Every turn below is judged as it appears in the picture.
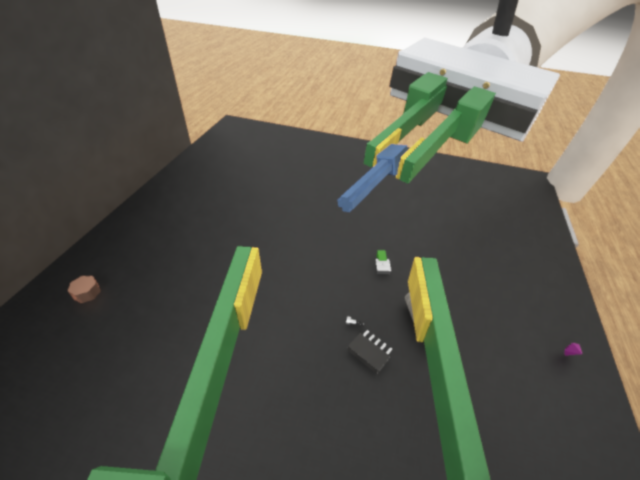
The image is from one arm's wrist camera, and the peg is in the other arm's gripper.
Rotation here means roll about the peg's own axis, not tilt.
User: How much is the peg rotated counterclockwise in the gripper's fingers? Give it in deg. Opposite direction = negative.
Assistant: 18
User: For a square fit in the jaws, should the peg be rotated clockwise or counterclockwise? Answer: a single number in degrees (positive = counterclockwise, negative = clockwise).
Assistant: -18
